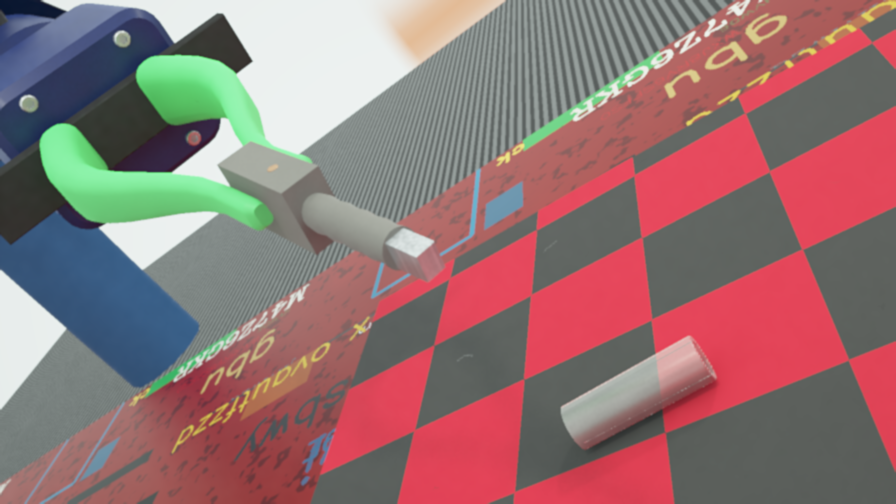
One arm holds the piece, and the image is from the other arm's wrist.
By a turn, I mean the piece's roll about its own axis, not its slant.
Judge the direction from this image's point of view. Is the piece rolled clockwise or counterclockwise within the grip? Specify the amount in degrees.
Clockwise, 3°

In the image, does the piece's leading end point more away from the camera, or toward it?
Toward
